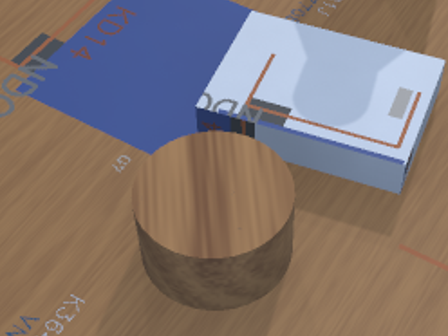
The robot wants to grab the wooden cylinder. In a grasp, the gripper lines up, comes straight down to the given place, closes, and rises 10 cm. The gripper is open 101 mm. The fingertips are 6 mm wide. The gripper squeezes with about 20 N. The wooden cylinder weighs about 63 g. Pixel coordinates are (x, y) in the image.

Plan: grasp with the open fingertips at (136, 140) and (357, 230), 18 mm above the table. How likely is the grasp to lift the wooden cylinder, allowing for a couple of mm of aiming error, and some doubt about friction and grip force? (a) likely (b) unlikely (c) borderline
c
